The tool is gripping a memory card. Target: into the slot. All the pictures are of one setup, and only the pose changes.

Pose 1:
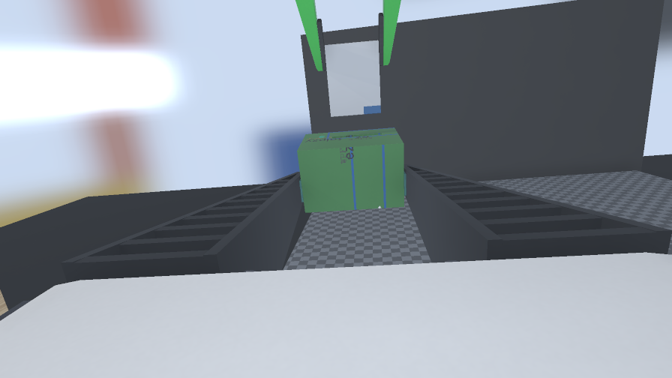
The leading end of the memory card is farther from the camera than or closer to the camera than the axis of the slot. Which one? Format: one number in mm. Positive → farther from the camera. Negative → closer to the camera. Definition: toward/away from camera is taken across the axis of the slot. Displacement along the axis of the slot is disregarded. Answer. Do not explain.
0
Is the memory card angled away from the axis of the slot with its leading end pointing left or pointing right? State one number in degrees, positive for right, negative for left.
0.0
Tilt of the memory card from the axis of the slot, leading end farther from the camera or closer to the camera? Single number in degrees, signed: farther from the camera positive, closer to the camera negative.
0.0
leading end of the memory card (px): (355, 114)
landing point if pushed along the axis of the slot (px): (357, 135)
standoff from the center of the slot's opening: 10 mm

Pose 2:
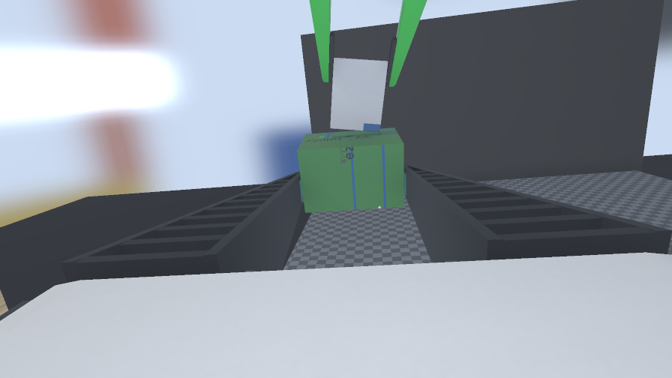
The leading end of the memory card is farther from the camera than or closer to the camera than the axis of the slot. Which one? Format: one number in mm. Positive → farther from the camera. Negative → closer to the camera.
-2
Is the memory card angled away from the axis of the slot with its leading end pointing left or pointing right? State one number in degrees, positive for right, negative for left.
-8.3
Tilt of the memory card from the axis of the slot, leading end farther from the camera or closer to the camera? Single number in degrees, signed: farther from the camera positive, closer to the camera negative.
+2.8
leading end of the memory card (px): (354, 129)
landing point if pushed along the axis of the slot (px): (355, 136)
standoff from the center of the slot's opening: 3 mm

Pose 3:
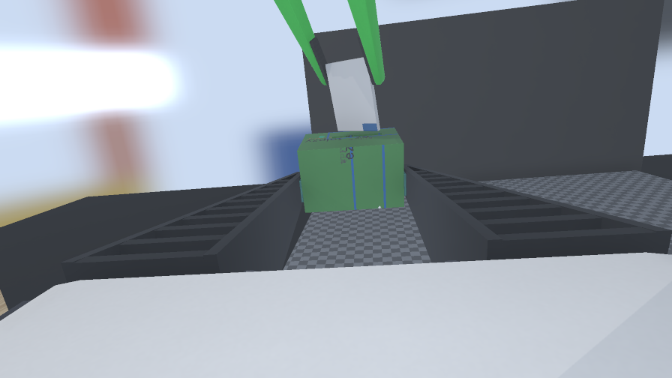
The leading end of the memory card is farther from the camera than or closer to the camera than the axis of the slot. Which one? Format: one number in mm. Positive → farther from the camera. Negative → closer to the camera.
-5
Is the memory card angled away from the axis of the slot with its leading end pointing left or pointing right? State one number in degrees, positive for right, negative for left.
+6.2
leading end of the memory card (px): (358, 130)
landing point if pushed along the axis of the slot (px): (358, 137)
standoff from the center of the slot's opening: 3 mm

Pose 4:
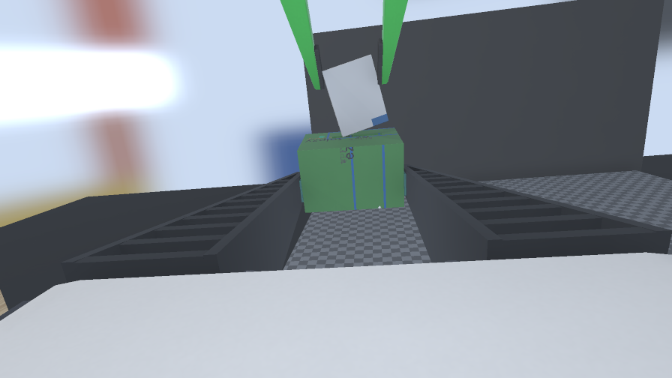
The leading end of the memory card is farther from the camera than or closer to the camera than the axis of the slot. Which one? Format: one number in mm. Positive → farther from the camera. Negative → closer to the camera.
+1
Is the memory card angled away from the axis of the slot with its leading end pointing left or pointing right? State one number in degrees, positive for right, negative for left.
+13.1
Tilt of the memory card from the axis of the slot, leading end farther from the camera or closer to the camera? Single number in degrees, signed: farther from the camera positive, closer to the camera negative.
0.0
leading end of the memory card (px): (365, 128)
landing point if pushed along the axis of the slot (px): (365, 134)
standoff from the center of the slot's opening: 3 mm
